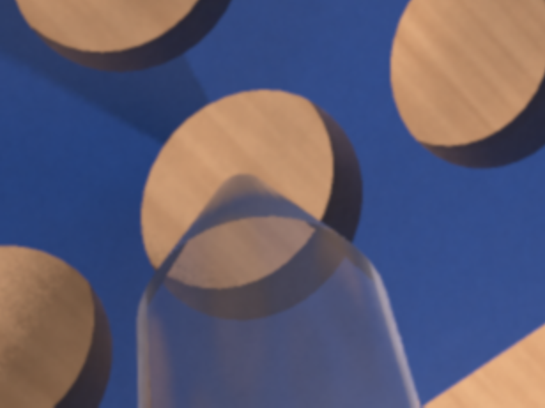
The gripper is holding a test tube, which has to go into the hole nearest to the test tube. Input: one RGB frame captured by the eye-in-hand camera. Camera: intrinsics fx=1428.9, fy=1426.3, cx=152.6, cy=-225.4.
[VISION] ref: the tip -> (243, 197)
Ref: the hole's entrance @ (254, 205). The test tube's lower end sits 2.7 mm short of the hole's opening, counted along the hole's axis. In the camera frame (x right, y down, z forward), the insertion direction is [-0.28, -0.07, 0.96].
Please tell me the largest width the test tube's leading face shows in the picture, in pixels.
55 px

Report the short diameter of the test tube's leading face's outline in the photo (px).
48 px

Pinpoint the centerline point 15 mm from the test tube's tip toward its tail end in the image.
(266, 347)

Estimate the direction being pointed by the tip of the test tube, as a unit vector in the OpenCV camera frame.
[-0.03, -0.28, 0.96]

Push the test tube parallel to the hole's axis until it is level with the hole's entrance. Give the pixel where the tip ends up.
(229, 183)

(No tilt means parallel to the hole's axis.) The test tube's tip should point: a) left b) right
a

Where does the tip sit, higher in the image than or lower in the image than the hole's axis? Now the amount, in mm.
higher, 2 mm

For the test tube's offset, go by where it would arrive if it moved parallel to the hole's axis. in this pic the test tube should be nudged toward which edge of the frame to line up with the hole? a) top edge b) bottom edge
b

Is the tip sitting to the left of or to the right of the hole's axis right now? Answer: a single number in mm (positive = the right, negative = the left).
-2

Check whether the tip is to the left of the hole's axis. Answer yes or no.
yes

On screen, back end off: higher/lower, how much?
Lower, 12.1°
